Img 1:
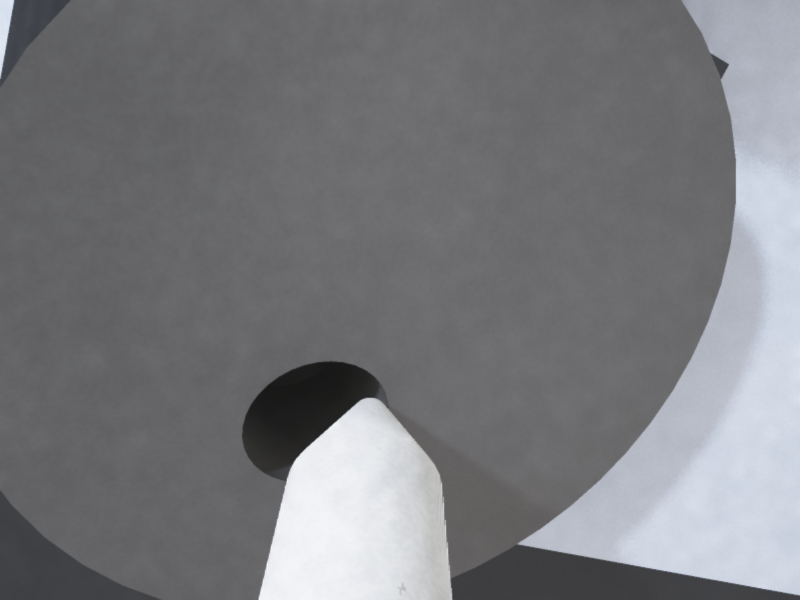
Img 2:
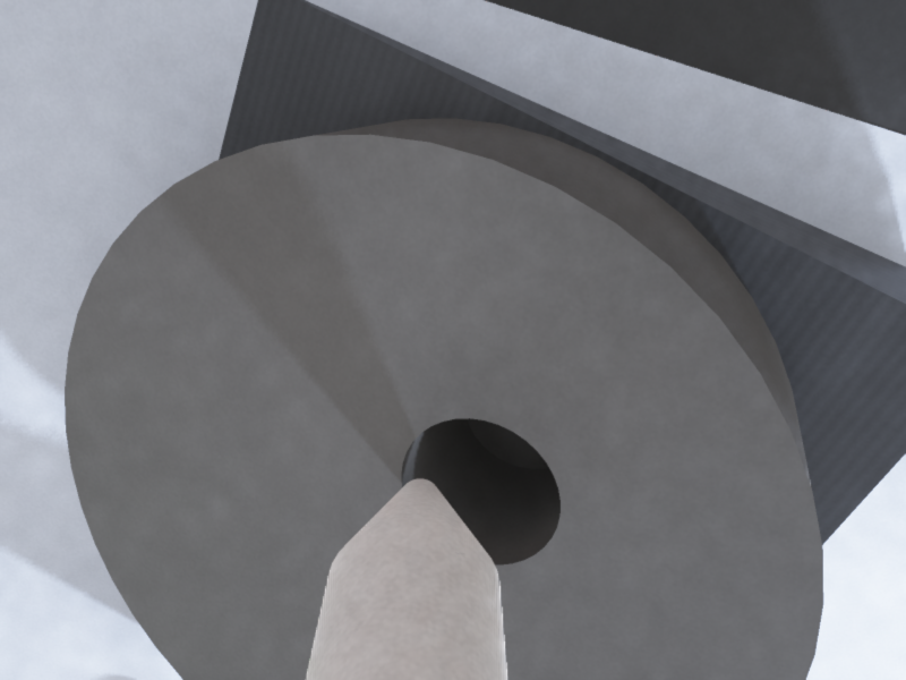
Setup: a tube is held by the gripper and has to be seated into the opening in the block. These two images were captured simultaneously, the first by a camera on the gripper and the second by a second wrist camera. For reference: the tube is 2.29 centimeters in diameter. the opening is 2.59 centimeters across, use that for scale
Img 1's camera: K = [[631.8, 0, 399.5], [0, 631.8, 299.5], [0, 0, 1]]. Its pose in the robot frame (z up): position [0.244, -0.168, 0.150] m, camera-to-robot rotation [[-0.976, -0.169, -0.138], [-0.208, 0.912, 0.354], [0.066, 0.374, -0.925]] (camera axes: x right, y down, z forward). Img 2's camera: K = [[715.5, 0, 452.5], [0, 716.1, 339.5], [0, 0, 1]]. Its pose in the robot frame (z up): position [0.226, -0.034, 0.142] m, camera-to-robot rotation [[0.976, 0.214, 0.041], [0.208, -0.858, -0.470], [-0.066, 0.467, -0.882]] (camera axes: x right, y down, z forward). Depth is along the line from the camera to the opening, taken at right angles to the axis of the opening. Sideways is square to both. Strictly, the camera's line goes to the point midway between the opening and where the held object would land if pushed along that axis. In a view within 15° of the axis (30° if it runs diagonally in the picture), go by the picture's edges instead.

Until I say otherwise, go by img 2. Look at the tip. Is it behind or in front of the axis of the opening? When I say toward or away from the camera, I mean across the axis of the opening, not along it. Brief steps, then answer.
Img 2: tip at (420, 493), opening at (478, 494)
Img 1: tip at (370, 411), opening at (318, 424)
Let g be the gap along the axis, d the offset away from img 2's camera, and s the offset to the right in img 2
s ≈ -7.6 mm
In img 2 it looks 4.6 mm out along the axis: 0.6 g + 0.8 d + 0.04 s = 4.6
In img 1 it looks 1.3 mm out along the axis: 0.65 g - 0.58 d - 0.48 s = 1.3
Solving: g = 1.1 mm, d = 5.3 mm
Final answer: behind
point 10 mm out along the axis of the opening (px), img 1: (332, 462)
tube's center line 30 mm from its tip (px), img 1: (360, 542)
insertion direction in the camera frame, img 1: [-0.34, -0.45, 0.82]
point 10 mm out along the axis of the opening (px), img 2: (456, 531)
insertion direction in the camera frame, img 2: [0.34, -0.34, 0.88]
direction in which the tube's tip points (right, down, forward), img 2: [0.00, -0.42, 0.91]
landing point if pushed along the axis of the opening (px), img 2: (423, 489)
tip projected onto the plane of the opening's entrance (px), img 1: (368, 407)
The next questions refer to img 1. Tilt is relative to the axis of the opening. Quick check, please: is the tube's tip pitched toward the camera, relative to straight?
No
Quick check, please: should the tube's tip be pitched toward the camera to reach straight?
Yes
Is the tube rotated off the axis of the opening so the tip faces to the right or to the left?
right
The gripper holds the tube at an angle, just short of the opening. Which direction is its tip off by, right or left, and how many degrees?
Right, 18 degrees
